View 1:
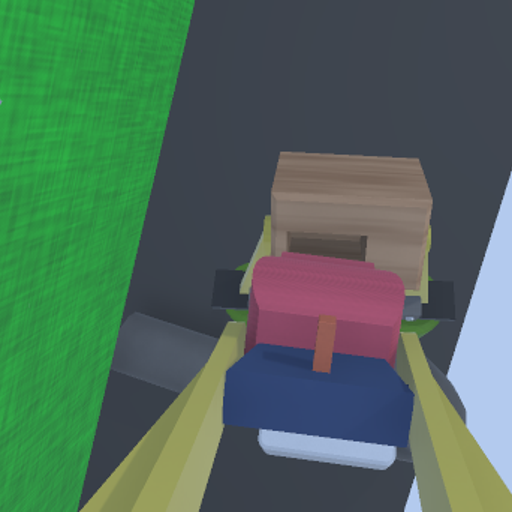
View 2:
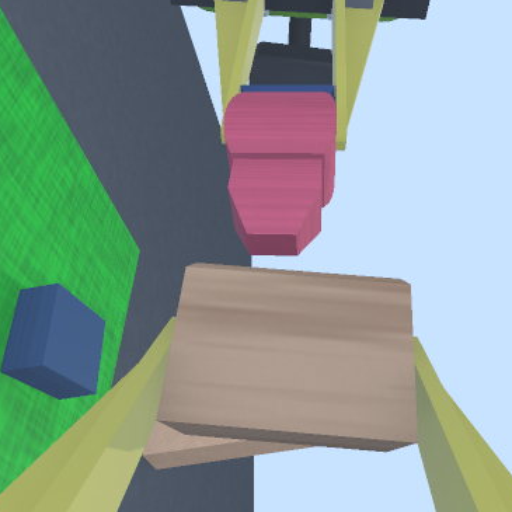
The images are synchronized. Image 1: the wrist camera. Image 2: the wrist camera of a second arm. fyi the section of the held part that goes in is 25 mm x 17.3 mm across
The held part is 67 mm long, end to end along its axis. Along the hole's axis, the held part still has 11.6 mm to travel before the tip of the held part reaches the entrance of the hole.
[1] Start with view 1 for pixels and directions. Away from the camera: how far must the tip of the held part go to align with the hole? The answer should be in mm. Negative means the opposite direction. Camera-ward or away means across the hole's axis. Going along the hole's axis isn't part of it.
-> 3
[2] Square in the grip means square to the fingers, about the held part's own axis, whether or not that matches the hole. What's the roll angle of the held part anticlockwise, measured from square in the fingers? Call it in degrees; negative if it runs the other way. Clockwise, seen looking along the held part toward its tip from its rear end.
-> -4
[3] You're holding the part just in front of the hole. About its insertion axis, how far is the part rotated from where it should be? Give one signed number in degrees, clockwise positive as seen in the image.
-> +4°
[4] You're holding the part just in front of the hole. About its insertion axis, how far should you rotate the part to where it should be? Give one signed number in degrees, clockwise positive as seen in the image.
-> -4°
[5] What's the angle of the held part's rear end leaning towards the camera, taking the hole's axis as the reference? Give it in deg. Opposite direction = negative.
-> 15
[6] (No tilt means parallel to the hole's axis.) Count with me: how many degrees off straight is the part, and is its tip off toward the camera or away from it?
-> 15 degrees, away from the camera.
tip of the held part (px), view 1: (325, 270)
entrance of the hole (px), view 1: (325, 257)
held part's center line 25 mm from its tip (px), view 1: (323, 306)
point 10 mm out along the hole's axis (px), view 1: (325, 276)
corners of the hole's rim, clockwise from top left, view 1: (286, 231), (367, 235), (363, 281), (285, 277)
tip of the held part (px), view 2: (272, 245)
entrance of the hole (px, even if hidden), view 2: (268, 284)
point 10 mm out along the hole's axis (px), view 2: (272, 245)
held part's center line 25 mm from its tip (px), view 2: (279, 178)
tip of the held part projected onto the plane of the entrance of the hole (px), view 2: (268, 288)
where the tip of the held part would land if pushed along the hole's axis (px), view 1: (325, 248)
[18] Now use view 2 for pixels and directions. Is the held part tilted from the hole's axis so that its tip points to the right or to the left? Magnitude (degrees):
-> 0°
